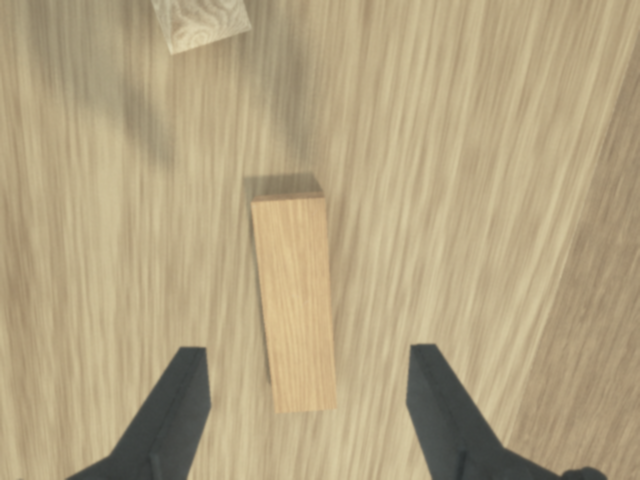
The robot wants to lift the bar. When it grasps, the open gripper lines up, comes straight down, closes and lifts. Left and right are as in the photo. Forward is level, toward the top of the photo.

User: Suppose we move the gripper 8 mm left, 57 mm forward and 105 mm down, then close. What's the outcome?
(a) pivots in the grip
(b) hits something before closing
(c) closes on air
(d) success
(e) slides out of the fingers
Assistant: c

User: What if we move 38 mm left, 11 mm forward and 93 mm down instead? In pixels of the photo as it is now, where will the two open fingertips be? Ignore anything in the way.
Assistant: (179, 253) and (298, 253)

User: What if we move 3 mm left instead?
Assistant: (199, 377) and (397, 374)
